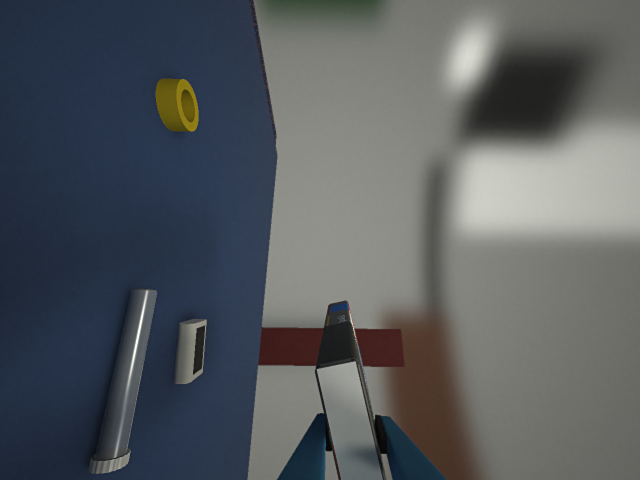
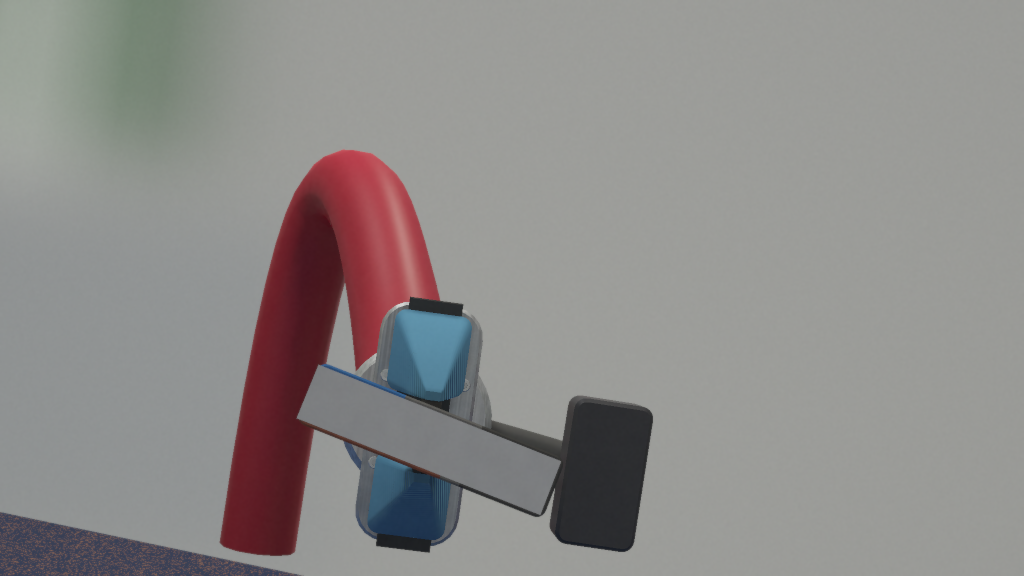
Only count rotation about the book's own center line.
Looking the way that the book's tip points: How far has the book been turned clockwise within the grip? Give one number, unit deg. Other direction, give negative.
-14
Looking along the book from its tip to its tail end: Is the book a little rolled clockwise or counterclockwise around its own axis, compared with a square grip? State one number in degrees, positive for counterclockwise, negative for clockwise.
-14
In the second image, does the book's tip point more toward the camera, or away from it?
Toward
